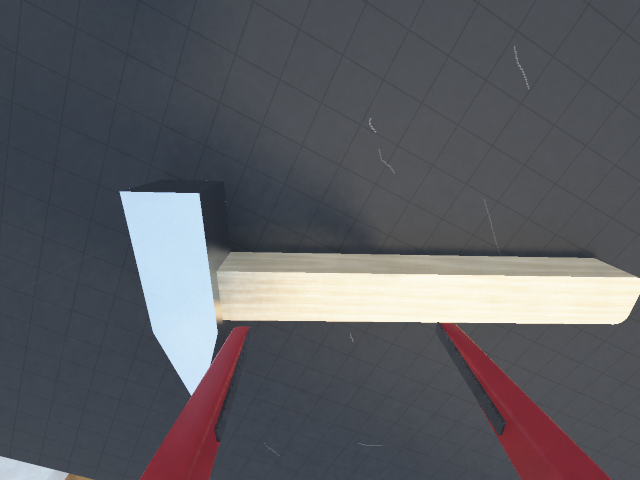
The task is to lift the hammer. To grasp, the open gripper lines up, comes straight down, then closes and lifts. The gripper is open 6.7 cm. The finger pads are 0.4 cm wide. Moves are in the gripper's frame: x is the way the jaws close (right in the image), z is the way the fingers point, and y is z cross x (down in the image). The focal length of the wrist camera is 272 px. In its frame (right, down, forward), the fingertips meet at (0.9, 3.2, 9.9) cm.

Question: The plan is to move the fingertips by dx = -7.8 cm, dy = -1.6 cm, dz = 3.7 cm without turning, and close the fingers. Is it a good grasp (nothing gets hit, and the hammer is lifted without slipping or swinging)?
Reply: Yes

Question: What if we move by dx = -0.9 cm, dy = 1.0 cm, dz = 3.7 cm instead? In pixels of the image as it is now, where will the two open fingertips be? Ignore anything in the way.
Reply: (253, 297) and (386, 295)

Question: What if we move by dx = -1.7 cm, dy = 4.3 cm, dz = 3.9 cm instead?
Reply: (245, 346) and (366, 344)

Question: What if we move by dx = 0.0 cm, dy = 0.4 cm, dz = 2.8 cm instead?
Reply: (266, 296) and (409, 293)

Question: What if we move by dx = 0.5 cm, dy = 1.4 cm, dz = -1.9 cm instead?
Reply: (261, 407) and (471, 403)

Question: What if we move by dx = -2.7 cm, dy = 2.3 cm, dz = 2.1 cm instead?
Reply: (210, 341) and (353, 338)

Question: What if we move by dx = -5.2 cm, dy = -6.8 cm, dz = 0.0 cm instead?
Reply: (39, 131) and (285, 129)
